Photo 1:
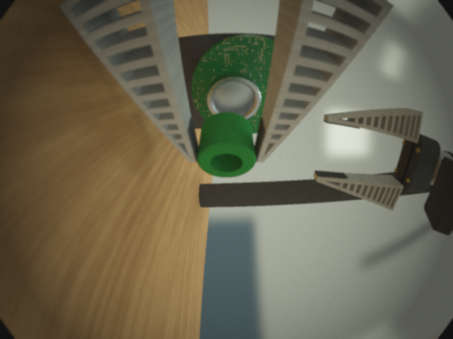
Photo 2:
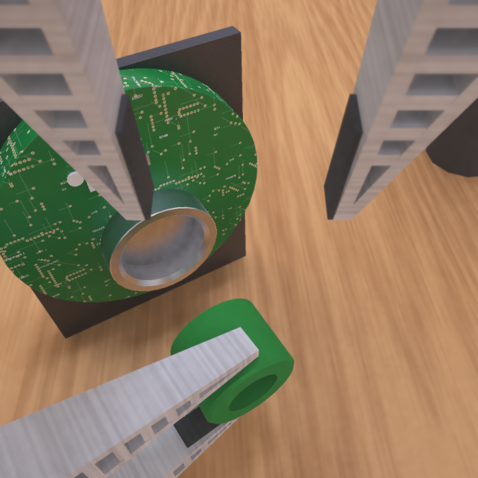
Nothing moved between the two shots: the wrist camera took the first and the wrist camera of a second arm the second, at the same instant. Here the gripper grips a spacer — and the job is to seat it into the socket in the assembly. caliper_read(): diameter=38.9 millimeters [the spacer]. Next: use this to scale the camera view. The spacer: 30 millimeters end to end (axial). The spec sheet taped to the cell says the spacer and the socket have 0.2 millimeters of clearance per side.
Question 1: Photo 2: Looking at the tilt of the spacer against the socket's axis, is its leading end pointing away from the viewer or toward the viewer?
Toward

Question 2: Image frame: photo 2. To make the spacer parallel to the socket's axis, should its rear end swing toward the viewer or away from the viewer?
Toward

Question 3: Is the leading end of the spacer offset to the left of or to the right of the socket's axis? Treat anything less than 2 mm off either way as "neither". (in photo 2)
neither

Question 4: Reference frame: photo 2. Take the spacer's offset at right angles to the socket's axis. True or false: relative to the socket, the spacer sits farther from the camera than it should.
True

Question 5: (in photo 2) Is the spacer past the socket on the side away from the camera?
Yes

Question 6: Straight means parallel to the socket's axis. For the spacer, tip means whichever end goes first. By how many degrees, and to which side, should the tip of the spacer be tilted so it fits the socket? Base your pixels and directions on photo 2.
2° to the right

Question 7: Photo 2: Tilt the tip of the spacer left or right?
Right

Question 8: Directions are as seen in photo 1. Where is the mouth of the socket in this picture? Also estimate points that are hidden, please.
x=234, y=101

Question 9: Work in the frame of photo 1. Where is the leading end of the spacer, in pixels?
x=226, y=132

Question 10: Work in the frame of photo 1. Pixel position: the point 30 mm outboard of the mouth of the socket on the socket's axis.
x=236, y=120

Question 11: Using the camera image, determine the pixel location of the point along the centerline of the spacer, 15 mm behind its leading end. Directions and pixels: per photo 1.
x=226, y=146

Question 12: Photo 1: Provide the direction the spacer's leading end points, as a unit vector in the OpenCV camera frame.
[0.00, -0.84, 0.54]

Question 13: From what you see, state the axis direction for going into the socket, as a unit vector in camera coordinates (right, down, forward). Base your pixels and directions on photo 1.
[-0.02, -0.81, 0.58]

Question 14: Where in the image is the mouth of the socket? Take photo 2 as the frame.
x=166, y=252

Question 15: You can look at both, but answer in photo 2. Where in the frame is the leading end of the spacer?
x=213, y=331

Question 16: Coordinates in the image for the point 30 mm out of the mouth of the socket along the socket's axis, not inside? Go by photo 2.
x=195, y=302

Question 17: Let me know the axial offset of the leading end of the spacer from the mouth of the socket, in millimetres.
41.1 mm

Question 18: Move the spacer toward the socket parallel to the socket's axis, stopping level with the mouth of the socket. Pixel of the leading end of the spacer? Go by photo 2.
x=172, y=261

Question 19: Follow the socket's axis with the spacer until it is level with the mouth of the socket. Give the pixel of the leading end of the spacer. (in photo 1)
x=225, y=103

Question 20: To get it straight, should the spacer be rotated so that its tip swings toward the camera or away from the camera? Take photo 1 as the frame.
Away from the camera

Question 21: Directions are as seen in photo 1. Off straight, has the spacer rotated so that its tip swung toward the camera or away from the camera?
Toward the camera

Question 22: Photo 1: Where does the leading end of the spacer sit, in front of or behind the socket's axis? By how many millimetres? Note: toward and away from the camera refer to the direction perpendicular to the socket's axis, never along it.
Behind, 1.5 mm
